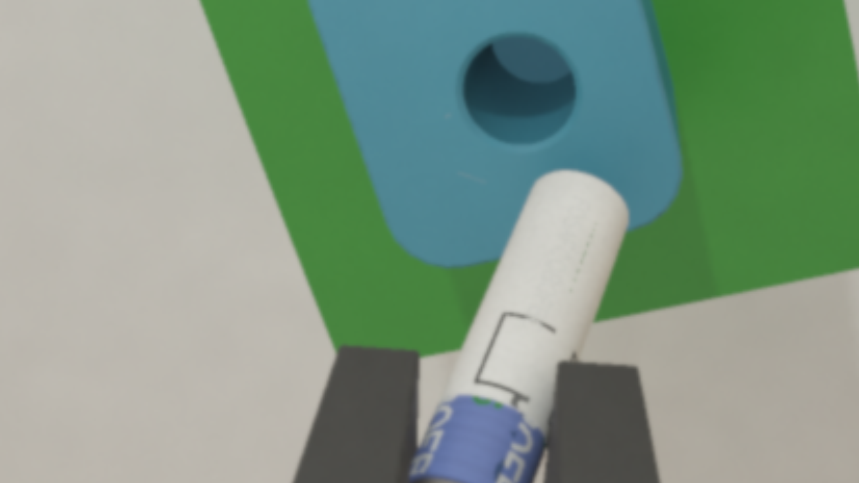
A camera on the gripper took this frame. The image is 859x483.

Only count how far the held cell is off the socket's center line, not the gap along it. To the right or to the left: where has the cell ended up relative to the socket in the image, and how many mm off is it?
To the right, 12.0 mm

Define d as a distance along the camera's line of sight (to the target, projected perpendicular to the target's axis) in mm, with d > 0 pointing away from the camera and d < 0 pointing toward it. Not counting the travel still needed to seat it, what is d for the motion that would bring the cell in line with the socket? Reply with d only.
-12.9

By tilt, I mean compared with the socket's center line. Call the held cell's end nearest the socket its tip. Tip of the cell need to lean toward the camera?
No

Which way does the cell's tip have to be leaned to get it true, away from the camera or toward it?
Away

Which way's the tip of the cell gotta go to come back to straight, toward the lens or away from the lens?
Away

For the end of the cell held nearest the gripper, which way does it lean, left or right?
left

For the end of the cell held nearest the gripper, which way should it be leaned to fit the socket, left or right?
right

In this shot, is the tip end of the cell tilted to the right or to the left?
It's tilted to the right.
